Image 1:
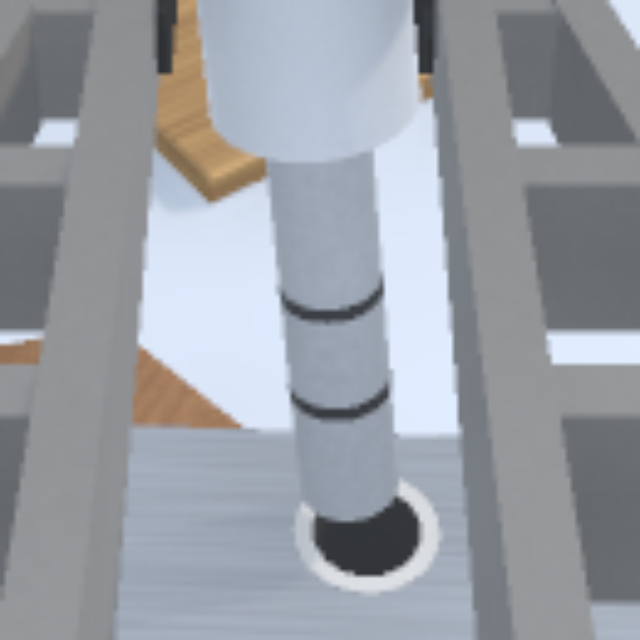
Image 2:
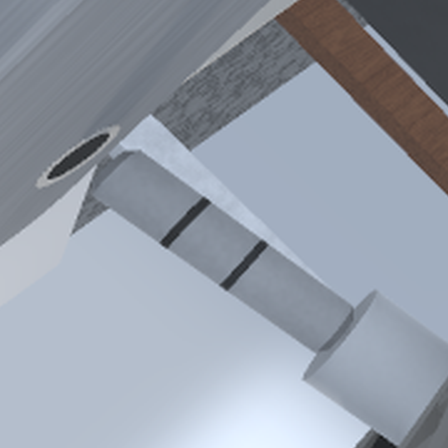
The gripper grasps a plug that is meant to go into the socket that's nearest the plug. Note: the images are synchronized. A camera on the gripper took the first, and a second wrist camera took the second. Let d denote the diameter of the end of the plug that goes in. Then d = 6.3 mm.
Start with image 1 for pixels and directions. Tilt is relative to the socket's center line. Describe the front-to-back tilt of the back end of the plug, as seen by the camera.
Leaning away from the camera

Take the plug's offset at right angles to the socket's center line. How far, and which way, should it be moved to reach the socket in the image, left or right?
1.1 mm right

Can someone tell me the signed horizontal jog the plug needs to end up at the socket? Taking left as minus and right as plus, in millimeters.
+1.1 mm

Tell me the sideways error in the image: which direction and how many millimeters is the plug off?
Left, 1.1 mm

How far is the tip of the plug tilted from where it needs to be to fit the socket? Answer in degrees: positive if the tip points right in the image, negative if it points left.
+5°

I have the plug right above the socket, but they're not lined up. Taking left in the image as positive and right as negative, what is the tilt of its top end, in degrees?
5°

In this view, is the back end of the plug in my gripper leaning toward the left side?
Yes
